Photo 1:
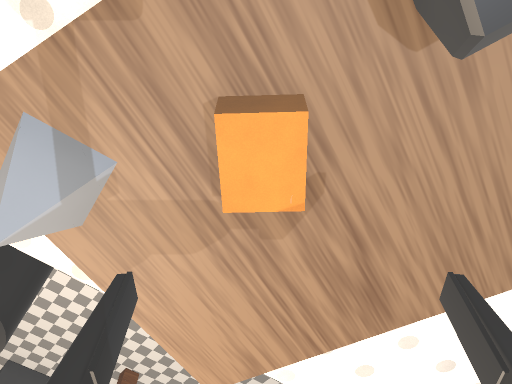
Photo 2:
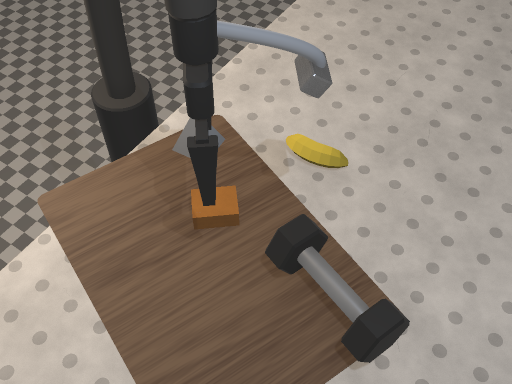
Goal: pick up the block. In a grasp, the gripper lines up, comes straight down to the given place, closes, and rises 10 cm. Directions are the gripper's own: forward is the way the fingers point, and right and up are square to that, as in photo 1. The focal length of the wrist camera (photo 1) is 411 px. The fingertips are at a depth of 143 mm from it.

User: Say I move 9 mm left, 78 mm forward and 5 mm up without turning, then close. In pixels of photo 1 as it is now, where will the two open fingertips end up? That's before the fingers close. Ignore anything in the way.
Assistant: (156, 165) and (369, 165)

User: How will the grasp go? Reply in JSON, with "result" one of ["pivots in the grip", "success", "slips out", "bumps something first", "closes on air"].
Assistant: {"result": "closes on air"}

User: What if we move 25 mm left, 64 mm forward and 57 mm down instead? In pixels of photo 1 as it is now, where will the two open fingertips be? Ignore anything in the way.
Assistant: (137, 276) and (330, 276)

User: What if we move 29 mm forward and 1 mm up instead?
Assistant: (153, 231) and (416, 231)

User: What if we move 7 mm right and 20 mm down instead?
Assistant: (163, 324) and (449, 325)

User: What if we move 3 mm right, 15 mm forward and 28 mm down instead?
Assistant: (162, 308) and (420, 308)

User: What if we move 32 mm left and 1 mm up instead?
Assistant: (42, 283) and (349, 283)

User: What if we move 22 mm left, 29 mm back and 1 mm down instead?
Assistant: (34, 357) and (402, 358)
